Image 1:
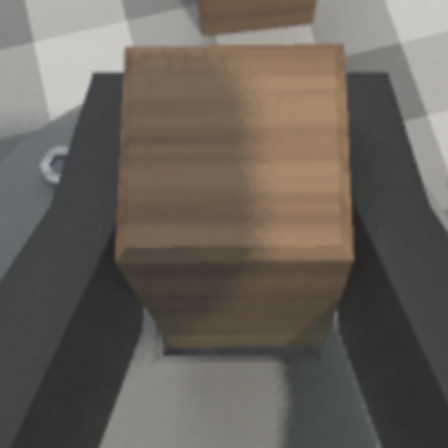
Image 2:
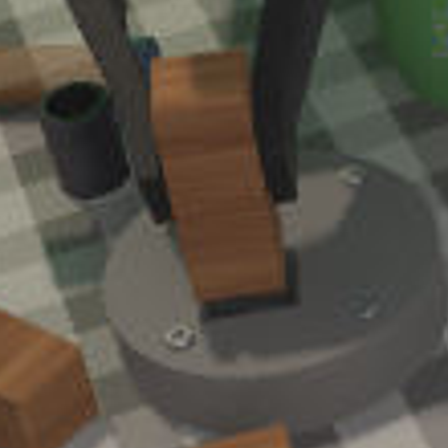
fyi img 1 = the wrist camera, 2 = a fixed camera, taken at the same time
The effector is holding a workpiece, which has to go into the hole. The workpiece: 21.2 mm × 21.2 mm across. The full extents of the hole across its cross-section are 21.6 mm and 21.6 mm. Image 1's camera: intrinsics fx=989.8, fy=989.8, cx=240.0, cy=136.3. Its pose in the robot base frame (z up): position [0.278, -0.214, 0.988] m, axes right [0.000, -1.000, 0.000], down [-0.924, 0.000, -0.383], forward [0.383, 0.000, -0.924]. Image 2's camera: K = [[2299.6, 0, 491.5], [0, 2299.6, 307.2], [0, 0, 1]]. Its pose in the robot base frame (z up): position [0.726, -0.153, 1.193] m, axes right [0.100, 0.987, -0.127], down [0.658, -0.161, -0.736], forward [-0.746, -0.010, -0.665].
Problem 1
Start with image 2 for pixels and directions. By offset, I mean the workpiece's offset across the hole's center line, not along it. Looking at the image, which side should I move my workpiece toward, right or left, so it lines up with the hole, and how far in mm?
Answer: Right, 1.5 mm
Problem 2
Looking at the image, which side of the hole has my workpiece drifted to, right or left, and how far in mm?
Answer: Left, 1.5 mm
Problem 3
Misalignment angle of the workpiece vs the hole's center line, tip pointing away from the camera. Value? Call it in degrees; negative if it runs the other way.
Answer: -2.0
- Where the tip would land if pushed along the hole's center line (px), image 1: (247, 279)
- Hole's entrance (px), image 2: (249, 280)
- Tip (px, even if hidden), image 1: (247, 273)
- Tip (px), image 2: (240, 270)
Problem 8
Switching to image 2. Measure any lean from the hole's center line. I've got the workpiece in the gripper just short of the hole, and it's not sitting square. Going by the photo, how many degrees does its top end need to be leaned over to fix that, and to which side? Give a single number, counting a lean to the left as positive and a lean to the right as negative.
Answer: 2.1°
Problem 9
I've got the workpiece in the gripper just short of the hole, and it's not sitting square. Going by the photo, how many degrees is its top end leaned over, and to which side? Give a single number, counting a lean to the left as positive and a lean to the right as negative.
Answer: -2.1°
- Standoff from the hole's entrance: 3.6 mm
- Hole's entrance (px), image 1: (237, 280)
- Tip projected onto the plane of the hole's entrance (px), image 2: (243, 282)
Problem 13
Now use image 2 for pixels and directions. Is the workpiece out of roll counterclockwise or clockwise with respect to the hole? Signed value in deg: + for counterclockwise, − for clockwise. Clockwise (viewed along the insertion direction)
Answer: 0.0
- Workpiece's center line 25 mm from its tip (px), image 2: (221, 185)
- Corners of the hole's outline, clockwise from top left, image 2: (203, 258), (293, 244), (296, 303), (204, 318)
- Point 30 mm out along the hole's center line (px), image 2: (223, 182)
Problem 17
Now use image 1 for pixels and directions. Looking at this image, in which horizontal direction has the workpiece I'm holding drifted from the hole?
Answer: To the right.
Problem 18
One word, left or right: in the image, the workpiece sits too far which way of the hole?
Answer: right
